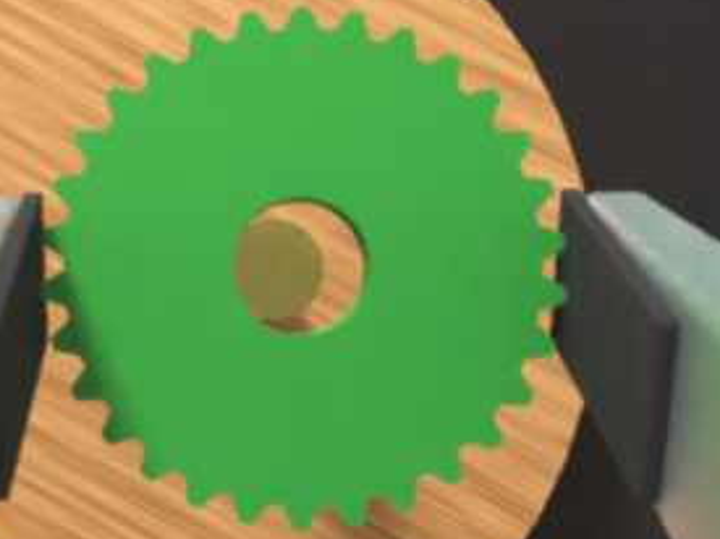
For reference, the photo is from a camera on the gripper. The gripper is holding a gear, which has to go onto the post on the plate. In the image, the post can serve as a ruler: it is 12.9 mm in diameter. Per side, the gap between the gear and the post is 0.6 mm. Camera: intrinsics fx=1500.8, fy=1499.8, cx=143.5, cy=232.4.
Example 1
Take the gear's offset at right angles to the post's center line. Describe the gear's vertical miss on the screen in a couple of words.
Too far down
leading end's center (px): [297, 268]
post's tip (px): [273, 269]
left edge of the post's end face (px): [222, 269]
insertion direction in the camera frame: [0.00, 0.05, 1.00]

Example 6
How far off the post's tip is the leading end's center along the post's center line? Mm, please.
Can't tell exactly from nearly end-on: probably 28 to 48 mm. A side view would help.
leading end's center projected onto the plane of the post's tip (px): [273, 275]
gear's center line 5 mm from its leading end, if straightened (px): [302, 266]
